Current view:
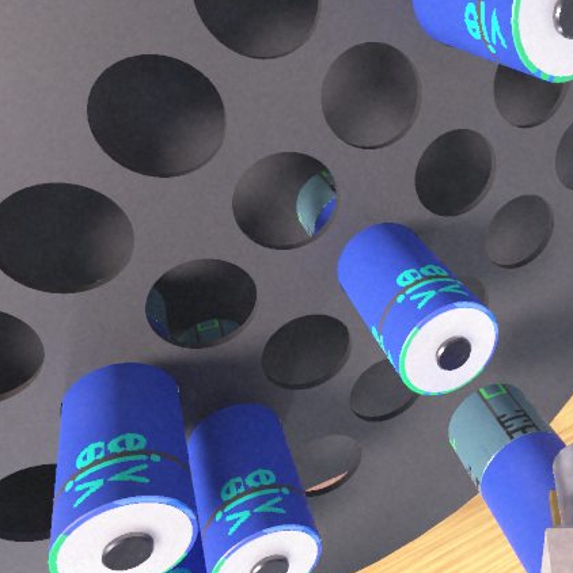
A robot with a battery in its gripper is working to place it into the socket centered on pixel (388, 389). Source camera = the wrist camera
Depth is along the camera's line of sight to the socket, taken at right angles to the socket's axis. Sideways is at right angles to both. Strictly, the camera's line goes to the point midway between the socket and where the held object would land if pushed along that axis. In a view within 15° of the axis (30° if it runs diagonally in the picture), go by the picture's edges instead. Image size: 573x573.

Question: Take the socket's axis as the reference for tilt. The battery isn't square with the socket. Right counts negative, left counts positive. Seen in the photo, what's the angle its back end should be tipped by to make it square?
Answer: -2.2°

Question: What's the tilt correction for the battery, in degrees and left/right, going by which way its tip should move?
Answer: 2.2° left

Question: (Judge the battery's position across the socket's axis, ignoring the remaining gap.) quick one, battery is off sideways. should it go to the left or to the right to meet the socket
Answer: to the left

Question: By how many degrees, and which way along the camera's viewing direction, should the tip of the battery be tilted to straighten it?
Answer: 5.4° toward the camera
